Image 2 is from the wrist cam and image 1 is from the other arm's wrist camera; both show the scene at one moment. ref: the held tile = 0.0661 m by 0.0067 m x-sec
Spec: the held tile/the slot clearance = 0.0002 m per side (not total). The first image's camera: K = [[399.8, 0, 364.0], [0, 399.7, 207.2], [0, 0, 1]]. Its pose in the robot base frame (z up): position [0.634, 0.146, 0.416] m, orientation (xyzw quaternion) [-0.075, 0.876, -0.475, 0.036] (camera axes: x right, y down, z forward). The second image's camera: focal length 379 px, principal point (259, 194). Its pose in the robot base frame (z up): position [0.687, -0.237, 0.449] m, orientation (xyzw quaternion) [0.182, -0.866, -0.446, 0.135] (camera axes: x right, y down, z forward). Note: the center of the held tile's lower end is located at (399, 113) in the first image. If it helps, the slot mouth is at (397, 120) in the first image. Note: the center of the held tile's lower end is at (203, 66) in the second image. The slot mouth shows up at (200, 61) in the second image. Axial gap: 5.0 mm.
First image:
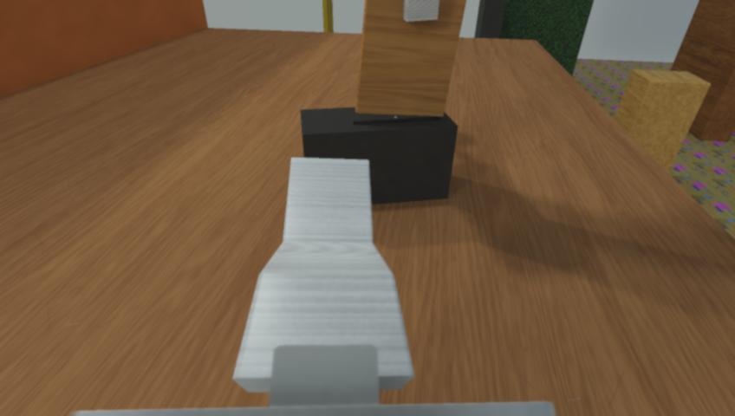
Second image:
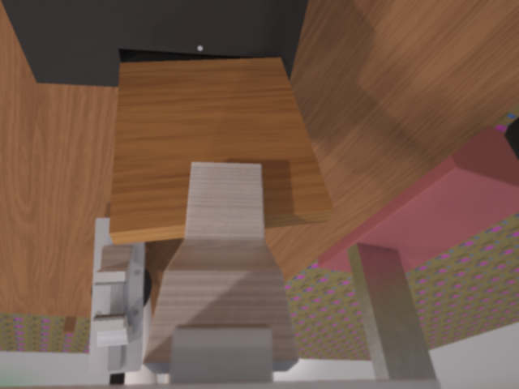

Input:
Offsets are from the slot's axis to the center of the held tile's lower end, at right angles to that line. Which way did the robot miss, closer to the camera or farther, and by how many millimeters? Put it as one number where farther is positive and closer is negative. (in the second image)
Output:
-1.1 mm
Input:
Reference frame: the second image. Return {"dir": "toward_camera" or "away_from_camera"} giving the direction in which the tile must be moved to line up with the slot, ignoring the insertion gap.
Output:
{"dir": "away_from_camera"}
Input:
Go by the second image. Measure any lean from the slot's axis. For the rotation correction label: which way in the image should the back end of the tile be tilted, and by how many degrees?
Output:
Left, 6°
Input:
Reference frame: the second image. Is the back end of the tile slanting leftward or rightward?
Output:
It slants rightward.
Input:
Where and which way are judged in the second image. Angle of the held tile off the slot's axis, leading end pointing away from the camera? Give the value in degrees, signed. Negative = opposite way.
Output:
2
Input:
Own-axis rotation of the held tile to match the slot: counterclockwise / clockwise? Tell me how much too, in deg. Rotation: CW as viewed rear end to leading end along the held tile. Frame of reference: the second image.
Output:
2° clockwise
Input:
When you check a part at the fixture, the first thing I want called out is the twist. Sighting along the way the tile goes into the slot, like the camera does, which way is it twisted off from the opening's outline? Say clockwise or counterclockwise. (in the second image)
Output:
counterclockwise
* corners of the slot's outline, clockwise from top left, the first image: (352, 121), (439, 116), (442, 120), (354, 124)
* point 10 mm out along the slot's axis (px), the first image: (398, 107)
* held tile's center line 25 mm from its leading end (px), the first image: (404, 79)
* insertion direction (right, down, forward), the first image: [-0.01, 0.84, 0.55]
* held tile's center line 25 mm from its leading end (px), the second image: (209, 106)
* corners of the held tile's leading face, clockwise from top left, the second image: (120, 62), (280, 57), (278, 70), (123, 76)
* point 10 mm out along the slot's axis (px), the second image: (199, 76)
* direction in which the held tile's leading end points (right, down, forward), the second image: [-0.17, -0.80, 0.58]
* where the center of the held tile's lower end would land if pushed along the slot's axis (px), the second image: (203, 59)
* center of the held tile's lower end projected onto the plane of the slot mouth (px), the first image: (399, 120)
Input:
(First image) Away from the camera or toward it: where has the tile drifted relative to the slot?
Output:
Away from it
